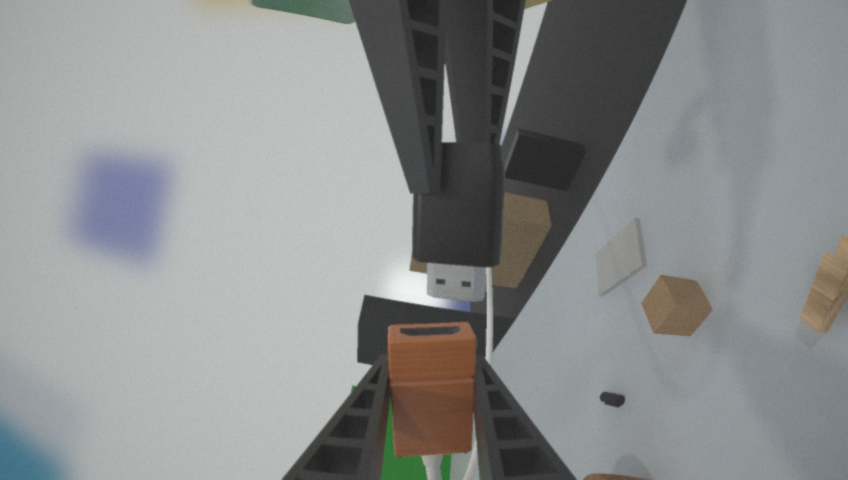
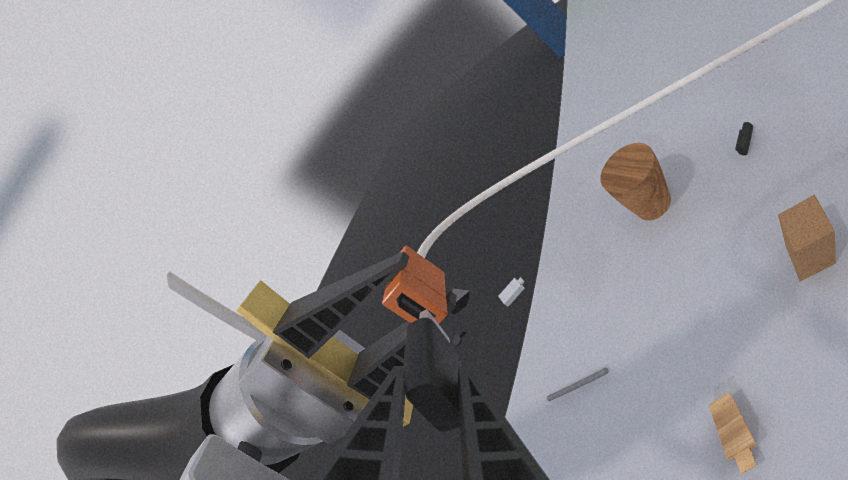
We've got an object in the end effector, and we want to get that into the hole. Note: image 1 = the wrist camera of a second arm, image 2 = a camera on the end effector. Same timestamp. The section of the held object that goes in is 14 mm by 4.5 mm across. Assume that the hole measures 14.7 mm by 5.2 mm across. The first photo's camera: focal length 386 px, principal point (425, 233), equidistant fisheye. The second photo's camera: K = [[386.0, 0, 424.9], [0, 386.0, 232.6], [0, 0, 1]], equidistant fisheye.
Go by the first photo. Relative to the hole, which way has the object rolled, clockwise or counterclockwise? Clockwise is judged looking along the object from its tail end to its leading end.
Clockwise

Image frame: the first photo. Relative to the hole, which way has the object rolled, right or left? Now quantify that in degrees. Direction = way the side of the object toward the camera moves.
Left, 20 deg

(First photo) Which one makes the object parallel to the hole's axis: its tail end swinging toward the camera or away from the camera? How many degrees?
Away, 1 deg

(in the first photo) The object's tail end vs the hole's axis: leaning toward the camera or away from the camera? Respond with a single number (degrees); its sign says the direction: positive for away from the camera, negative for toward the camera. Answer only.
-1

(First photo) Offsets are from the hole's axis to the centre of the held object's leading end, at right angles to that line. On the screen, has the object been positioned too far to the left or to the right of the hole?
It has been positioned too far to the right.

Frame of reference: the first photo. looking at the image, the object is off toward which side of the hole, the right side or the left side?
the right side

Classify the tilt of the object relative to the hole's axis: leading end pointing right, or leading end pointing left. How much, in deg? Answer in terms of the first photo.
Left, 2 deg

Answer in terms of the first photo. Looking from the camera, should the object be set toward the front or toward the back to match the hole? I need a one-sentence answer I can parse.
It should be set toward the front.

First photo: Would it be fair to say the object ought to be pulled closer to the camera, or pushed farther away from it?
pulled
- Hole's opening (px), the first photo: (430, 331)
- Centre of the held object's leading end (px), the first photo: (454, 297)
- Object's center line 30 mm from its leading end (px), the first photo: (459, 172)
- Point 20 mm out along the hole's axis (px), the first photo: (429, 249)
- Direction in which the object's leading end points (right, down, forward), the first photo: [-0.03, 0.99, 0.14]
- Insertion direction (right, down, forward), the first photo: [0.01, 0.99, 0.13]
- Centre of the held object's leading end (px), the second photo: (432, 326)
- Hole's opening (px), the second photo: (414, 309)
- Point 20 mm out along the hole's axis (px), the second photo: (412, 343)
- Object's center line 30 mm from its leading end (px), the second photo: (435, 391)
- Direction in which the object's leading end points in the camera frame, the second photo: [-0.01, -0.36, 0.93]
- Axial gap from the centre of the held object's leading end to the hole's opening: 7.7 mm
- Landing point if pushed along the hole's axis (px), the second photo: (432, 314)
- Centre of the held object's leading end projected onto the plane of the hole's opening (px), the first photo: (454, 326)

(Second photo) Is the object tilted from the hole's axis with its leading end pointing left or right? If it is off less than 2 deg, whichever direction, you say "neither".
neither
